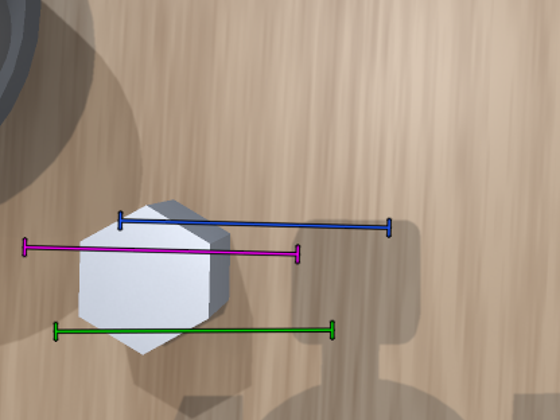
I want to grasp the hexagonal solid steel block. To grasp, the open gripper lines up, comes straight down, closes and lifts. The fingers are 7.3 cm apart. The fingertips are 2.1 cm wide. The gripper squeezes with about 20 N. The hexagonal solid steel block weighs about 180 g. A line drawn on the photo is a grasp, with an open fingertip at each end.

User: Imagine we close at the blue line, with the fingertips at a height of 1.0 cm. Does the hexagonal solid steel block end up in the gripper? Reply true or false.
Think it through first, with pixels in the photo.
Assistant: Open fingertips: (120, 220) and (389, 227)
Way in: a finger hits the hexagonal solid steel block at (98, 231).
Answer: false
